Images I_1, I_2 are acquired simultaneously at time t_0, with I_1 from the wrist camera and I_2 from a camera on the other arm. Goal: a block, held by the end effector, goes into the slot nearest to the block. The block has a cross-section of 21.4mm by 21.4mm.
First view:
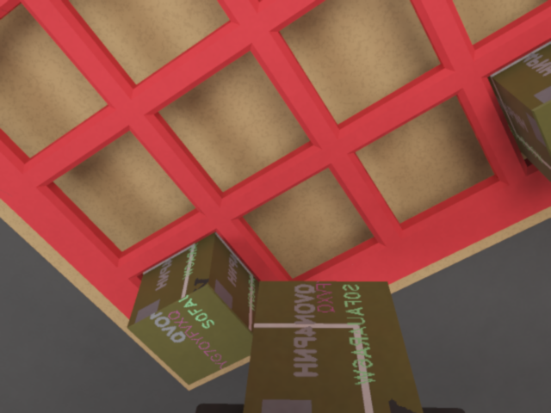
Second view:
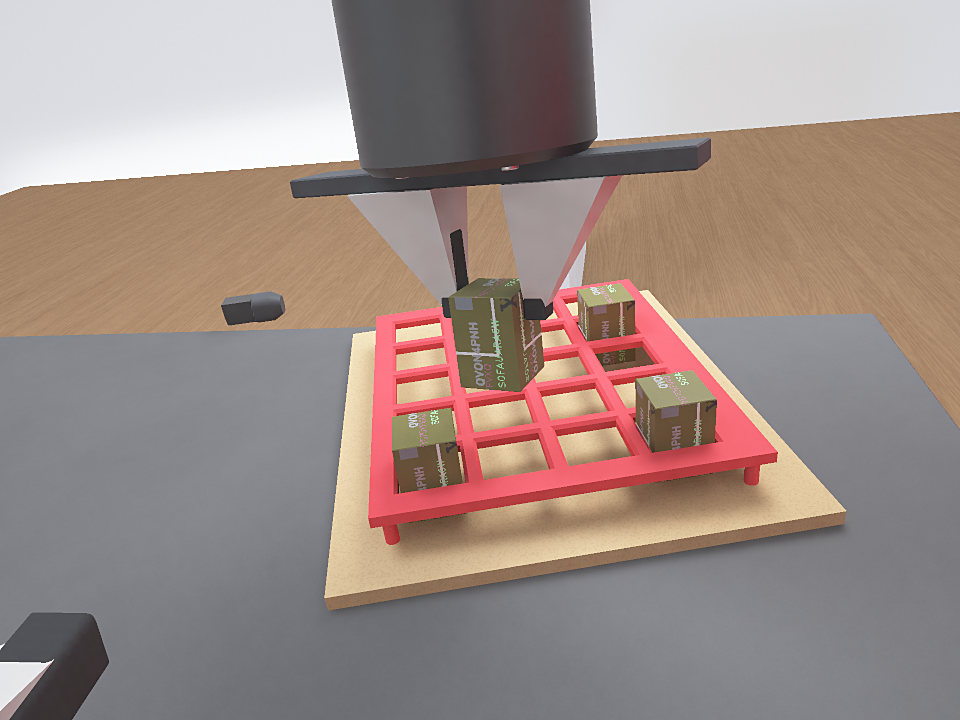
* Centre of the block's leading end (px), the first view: [322, 331]
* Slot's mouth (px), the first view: [309, 233]
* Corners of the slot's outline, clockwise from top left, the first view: [237, 221], [328, 170], [379, 245], [293, 289]
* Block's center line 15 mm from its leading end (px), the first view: [326, 394]
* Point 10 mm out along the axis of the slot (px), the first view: [313, 260]
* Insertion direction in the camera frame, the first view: [-0.02, -0.51, 0.86]
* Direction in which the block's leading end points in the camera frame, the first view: [0.04, -0.42, 0.91]
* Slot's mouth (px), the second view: [511, 452]
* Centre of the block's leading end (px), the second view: [503, 377]
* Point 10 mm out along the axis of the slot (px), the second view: [509, 429]
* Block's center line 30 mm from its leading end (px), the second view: [493, 290]
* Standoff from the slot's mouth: 30.9 mm
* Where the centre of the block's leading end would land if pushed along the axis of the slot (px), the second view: [511, 452]
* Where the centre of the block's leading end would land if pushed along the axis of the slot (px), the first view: [309, 233]
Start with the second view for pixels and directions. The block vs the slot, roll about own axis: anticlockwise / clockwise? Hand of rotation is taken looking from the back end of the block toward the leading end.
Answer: Clockwise
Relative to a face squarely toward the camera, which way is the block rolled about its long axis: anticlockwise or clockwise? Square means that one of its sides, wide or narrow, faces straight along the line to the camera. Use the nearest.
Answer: Clockwise
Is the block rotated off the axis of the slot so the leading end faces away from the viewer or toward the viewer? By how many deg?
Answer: Toward, 7°
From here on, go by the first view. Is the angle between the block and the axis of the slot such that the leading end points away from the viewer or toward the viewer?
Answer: Away
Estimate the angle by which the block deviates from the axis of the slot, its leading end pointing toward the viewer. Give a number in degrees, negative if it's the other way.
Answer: -6
